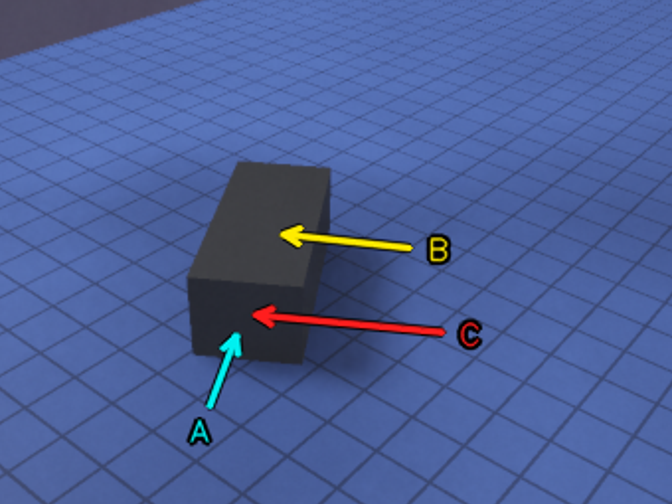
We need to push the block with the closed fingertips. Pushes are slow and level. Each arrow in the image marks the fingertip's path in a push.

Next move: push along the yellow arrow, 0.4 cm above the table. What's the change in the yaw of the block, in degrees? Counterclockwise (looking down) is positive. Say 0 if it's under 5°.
38
